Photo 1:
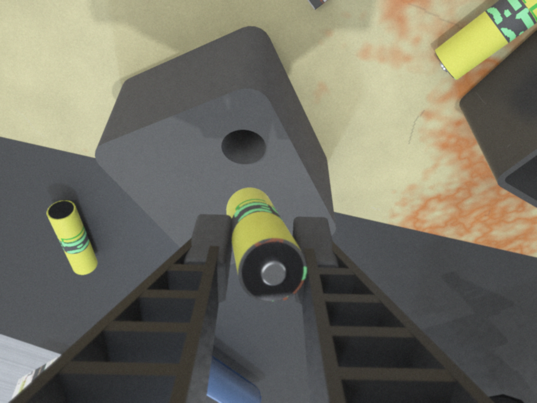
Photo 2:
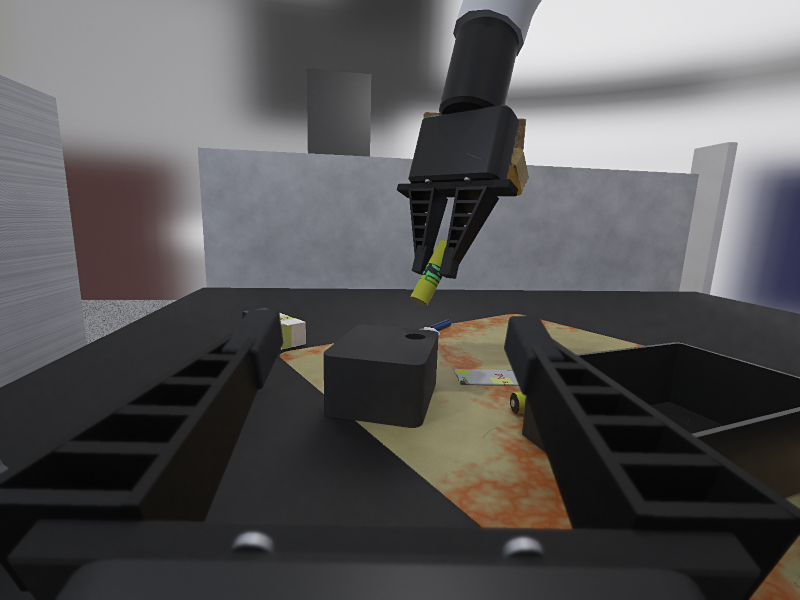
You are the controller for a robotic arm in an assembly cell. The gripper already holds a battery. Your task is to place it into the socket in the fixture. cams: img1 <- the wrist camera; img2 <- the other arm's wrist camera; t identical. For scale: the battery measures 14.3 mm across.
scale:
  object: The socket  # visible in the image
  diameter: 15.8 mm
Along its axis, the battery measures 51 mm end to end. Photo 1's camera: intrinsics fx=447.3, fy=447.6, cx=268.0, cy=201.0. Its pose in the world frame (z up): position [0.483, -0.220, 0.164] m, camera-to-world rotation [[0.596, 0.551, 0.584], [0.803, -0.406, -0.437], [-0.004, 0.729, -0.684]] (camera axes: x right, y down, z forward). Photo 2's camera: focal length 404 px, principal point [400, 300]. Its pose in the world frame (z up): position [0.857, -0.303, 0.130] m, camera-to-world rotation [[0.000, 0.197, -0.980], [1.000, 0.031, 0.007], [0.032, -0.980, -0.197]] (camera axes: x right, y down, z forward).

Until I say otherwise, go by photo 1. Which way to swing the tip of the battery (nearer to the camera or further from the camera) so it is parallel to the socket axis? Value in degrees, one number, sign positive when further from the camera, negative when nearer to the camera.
-34
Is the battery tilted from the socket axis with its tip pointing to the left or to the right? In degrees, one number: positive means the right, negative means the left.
-6
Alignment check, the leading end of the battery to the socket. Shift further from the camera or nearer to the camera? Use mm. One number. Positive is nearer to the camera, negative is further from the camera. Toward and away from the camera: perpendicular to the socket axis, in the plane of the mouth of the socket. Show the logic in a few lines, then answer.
Photo 1: tip at [249, 209], socket at [243, 147]
Photo 2: tip at [418, 301], socket at [415, 336]
Let g be the gap along the axis, d the offset away from photo 1's camera, and s the offset to the right in photo 1
s ≈ 2.9 mm
In photo 1 it looks 19.1 mm out along the axis: 0.64 g + 0.76 d - 0.01 s = 19.1
In photo 2 it looks 26.1 mm out along the axis: 0.96 g - 0.22 d - 0.17 s = 26.1
Solving: g = 28.1 mm, d = 1.5 mm
Answer: 1.5
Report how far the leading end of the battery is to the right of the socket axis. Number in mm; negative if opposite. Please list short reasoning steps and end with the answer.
Tip at [249, 209], socket at [243, 147]
Gap along the axis ≈ 28.1 mm
Pushed straight in, it lands at [251, 150]
Its miss has a component of 8.3 px to the right
Scale that way ≈ 2.83 px/mm
Offset = 8.3 / 2.83 = 2.9 mm
Answer: 2.9
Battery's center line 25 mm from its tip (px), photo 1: [258, 234]
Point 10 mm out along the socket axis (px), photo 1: [242, 166]
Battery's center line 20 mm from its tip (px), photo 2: [430, 278]
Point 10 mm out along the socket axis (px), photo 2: [415, 323]
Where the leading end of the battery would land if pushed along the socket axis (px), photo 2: [417, 337]
